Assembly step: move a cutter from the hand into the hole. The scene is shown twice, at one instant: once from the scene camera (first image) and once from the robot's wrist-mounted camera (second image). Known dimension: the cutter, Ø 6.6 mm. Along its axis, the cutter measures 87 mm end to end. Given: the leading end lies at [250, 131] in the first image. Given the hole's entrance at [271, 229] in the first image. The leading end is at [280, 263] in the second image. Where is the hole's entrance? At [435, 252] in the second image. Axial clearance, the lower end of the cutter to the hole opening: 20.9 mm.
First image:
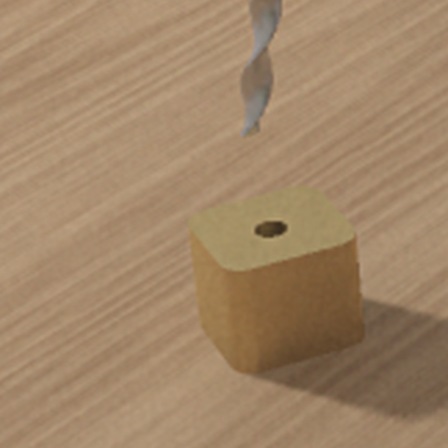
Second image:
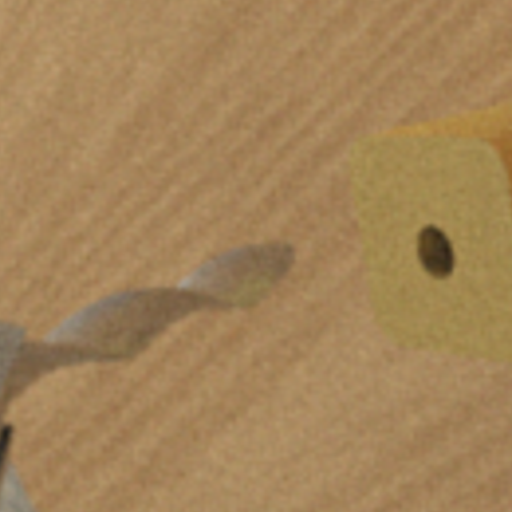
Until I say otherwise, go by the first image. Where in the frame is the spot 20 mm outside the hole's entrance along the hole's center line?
[261, 142]
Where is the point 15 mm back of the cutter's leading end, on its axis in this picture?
[258, 63]
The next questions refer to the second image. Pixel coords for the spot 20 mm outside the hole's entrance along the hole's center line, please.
[297, 296]
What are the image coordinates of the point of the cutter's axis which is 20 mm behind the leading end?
[138, 320]
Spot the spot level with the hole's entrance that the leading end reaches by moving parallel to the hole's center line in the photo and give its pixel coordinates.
[426, 220]
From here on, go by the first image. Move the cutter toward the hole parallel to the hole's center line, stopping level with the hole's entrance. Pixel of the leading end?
[260, 221]
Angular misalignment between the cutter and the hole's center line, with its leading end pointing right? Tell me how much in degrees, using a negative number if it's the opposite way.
-12
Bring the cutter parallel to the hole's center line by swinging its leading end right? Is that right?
yes
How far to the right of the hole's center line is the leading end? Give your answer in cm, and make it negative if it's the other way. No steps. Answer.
-0.20
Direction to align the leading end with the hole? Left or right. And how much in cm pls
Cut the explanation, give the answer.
0.20 cm right
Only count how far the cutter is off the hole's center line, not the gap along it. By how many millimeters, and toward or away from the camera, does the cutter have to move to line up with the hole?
3.6 mm toward the camera.
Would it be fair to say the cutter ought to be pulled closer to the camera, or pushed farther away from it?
pulled
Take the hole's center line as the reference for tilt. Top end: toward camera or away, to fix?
toward
